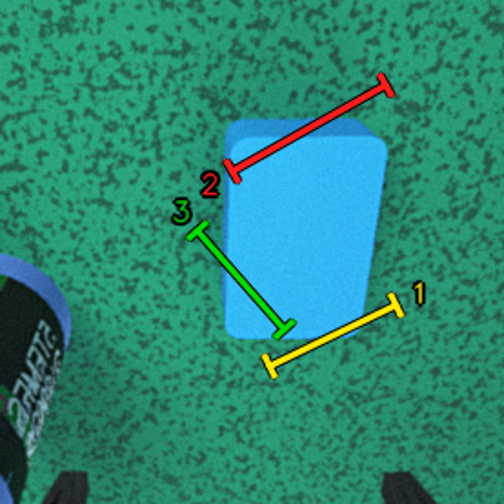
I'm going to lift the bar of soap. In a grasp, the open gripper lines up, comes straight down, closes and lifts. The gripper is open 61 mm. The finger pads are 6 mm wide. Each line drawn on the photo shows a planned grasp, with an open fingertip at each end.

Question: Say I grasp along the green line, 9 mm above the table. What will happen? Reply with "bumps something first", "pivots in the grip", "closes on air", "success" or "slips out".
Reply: slips out
